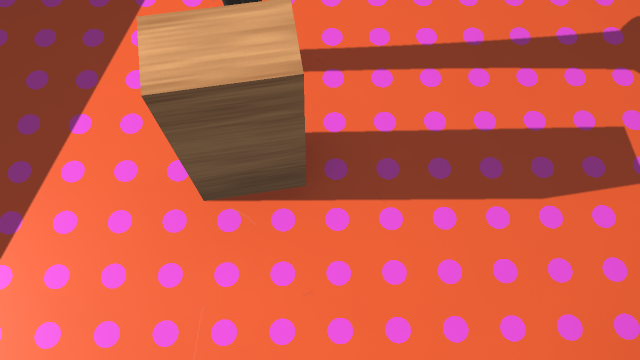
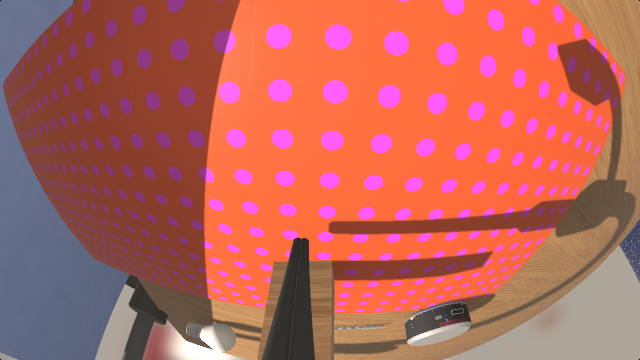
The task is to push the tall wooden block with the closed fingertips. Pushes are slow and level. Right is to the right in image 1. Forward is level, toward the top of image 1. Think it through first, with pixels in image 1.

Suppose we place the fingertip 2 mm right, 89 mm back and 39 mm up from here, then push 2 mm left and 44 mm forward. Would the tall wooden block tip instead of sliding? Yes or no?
Center of mass: (238, 118)
Path: (233, 223) to (236, 94)
The push is 51 mm up, and the edge of the base is 12 mm past the center of mass.
Tipping takes table friction over about 0.2, and most tables have more.
Answer: Yes
